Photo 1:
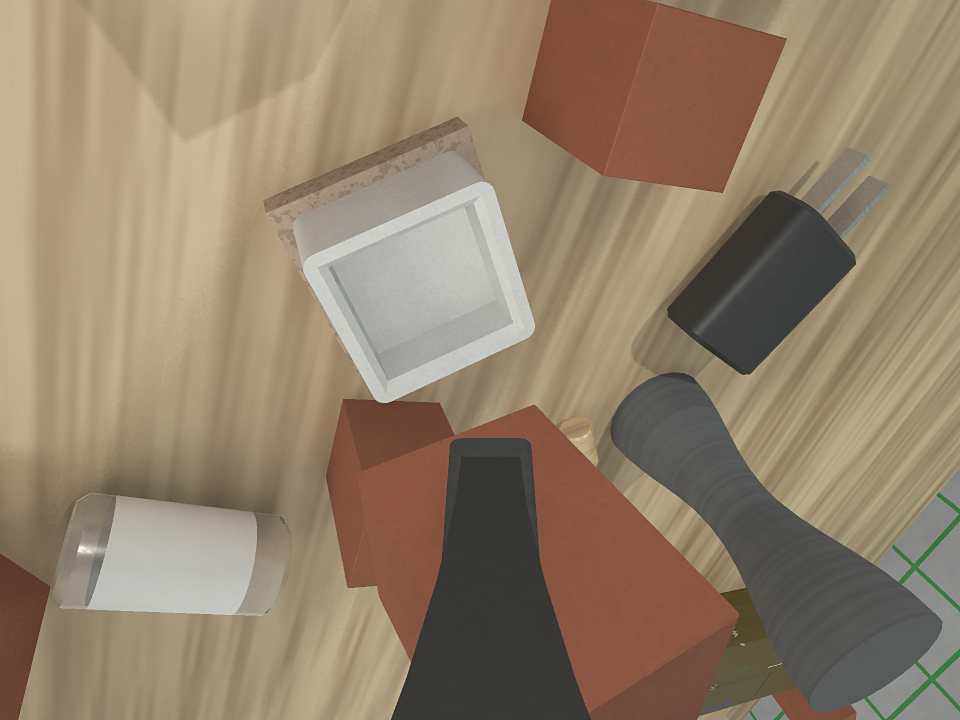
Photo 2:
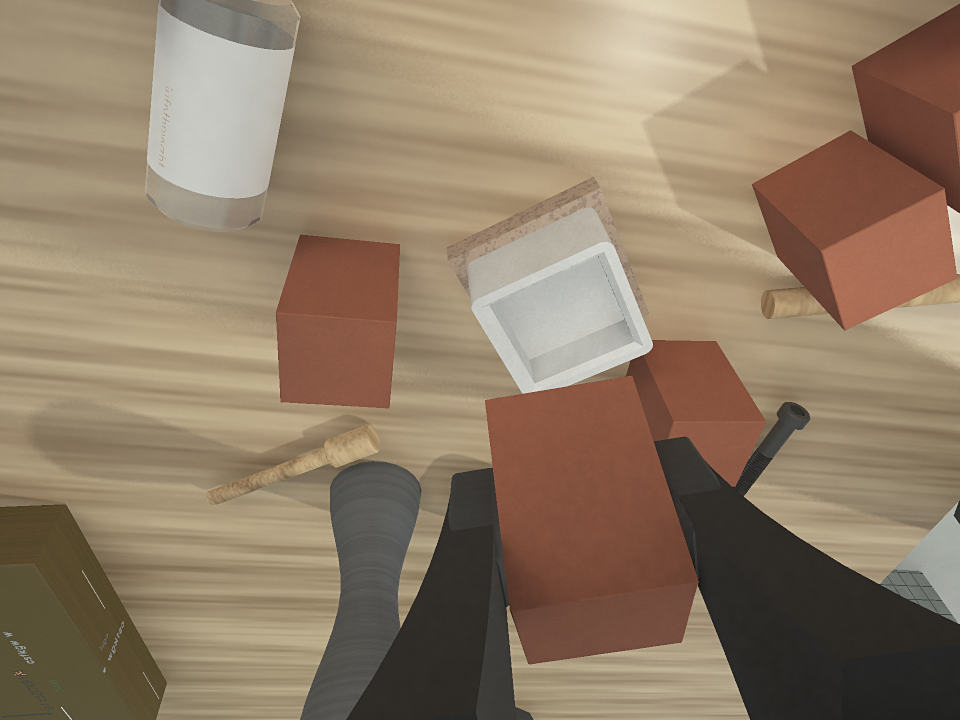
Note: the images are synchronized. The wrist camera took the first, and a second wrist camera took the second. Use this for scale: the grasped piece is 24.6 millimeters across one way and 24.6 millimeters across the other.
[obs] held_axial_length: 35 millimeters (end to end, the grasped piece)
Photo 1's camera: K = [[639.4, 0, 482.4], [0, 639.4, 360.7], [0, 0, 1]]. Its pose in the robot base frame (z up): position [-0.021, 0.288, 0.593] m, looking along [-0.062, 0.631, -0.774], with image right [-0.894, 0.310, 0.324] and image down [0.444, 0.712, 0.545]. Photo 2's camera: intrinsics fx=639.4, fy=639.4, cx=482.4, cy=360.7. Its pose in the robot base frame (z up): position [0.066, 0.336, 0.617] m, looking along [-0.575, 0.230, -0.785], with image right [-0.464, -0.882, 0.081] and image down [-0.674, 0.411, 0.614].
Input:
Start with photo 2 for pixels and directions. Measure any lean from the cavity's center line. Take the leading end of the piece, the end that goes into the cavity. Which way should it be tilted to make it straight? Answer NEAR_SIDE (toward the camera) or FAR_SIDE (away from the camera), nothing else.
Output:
FAR_SIDE
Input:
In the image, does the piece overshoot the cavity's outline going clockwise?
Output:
Yes.
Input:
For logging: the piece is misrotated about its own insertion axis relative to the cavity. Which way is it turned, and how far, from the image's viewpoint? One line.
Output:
clockwise 16 degrees
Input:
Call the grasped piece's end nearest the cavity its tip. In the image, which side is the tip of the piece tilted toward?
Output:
Right
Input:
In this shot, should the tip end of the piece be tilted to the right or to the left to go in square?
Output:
It should be tilted to the left.
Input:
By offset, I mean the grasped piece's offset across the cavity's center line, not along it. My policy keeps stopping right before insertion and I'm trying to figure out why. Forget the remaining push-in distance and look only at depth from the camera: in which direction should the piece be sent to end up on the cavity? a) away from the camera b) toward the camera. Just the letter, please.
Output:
a
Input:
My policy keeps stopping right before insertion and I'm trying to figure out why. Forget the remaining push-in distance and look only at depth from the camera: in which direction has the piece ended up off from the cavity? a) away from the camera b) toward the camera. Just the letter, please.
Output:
b
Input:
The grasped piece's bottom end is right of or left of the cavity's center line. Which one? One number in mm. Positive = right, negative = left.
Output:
-6.4
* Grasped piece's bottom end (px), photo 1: [453, 502]
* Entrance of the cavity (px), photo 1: [430, 301]
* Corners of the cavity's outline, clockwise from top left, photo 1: [329, 271], [476, 205], [515, 326], [389, 385]
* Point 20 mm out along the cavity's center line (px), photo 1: [463, 361]
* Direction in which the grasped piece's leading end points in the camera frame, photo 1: [-0.49, -0.51, 0.70]
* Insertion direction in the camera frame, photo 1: [-0.32, -0.54, 0.77]
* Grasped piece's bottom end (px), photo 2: [562, 428]
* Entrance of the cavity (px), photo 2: [565, 327]
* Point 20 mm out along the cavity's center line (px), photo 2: [582, 381]
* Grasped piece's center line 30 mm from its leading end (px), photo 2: [596, 593]
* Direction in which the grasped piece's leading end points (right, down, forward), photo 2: [-0.09, -0.75, 0.66]
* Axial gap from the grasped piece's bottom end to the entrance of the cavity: 40.9 mm
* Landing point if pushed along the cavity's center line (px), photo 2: [530, 305]
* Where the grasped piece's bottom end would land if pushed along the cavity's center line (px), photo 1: [390, 344]
